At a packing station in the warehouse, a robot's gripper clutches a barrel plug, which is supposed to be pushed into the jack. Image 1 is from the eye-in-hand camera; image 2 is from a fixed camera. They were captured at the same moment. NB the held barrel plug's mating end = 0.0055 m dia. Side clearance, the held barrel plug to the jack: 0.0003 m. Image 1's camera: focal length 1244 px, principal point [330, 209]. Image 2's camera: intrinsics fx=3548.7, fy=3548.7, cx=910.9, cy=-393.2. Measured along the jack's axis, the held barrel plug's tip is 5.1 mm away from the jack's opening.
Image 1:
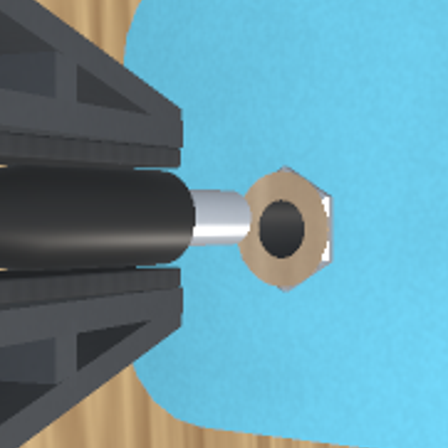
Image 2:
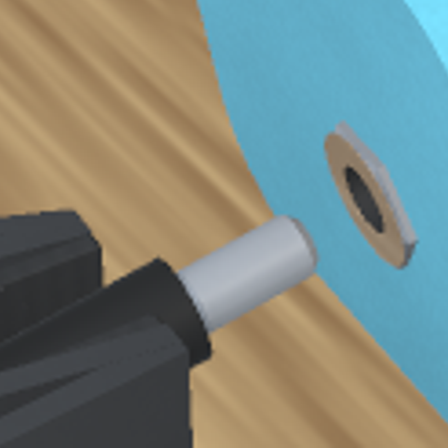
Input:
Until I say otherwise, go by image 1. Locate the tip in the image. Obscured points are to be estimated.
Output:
[234, 217]
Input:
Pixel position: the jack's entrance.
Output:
[281, 229]
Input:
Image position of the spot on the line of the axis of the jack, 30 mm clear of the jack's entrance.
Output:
[62, 231]
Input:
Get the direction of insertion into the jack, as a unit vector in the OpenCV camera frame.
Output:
[0.58, 0.01, 0.82]
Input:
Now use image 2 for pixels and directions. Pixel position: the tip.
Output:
[305, 239]
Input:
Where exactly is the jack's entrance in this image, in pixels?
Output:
[364, 199]
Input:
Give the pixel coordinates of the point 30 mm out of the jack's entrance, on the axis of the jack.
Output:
[22, 390]
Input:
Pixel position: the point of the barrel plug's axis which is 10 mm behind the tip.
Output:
[194, 301]
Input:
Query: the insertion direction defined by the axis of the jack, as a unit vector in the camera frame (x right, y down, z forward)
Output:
[0.79, -0.41, 0.45]
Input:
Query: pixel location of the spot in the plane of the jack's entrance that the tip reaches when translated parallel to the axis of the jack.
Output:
[360, 209]
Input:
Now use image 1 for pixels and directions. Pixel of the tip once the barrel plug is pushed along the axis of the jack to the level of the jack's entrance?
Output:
[266, 217]
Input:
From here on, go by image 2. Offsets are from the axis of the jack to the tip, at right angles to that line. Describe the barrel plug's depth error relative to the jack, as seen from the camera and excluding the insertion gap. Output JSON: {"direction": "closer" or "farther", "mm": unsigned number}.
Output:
{"direction": "farther", "mm": 2.3}
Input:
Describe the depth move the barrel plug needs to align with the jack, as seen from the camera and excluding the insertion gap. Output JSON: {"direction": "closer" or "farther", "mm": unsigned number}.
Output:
{"direction": "closer", "mm": 2.3}
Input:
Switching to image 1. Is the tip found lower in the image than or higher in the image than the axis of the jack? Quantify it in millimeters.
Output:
1.2 mm higher
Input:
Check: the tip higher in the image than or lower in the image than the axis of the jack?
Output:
Higher
